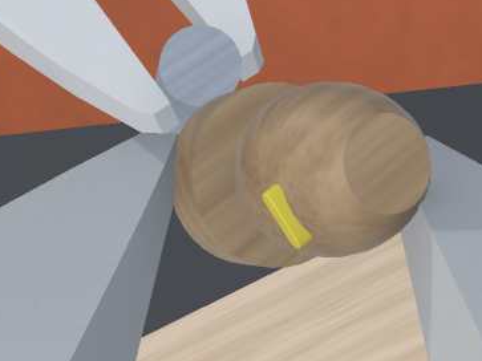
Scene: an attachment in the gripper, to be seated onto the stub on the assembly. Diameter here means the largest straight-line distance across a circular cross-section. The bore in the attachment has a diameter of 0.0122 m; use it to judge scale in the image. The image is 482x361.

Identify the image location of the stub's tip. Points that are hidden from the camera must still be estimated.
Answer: x=200, y=65

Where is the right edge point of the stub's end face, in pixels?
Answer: x=241, y=66

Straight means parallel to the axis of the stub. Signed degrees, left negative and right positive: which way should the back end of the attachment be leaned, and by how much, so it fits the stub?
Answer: -15°

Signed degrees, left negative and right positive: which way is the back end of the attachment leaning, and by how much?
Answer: +15°

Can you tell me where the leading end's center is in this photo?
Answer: x=250, y=175

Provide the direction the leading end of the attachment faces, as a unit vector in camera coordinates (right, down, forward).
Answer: [-0.40, 0.19, 0.89]

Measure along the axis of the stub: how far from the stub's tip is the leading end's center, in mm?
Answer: Unclear when looking along the axis: roughly 0 to 14 mm. A look from the side would help.

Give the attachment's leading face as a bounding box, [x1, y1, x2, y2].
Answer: [168, 90, 327, 264]

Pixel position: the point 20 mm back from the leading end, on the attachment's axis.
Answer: x=317, y=169

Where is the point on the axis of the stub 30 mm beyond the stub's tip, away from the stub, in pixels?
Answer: x=222, y=23

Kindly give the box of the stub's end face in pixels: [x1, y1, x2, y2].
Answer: [159, 25, 241, 106]

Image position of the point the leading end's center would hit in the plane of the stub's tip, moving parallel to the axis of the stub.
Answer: x=247, y=176

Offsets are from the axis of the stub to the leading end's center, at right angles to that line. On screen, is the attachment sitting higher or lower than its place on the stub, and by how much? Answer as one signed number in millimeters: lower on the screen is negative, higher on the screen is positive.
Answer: -15 mm

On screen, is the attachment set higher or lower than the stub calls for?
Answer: lower

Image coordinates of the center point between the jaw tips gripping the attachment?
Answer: x=284, y=156
